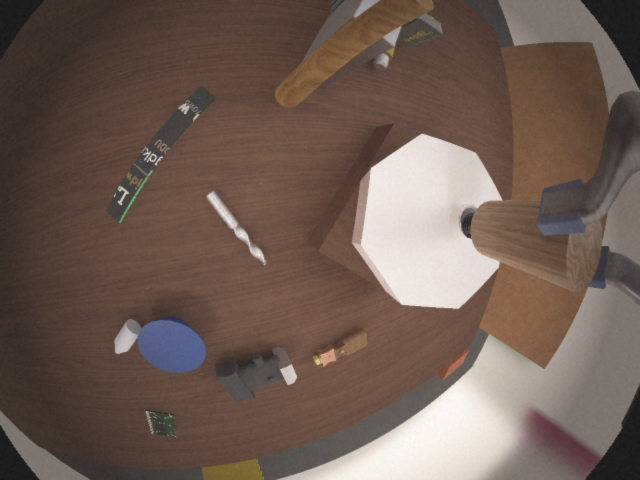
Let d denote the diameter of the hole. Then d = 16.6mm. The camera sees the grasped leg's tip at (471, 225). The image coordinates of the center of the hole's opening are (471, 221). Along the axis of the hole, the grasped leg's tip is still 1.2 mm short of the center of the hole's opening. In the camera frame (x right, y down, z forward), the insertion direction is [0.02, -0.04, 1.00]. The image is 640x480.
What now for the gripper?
Tilt the grasped leg's tail end 5.4 degrees up in the image and 6.8 degrees farther from the camera, pivoting on its tip. Move the grasped leg 0.28 cm up in the image and 0.16 cm farther from the camera. Then slide it straight in.
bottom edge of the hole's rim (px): (472, 234)
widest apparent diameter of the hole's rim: 27 px
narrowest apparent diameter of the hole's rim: 19 px
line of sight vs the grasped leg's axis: 32.8 degrees
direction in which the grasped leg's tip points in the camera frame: [0.14, -0.14, 0.98]
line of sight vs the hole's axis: 39.3 degrees
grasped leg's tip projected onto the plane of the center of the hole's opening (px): (470, 225)
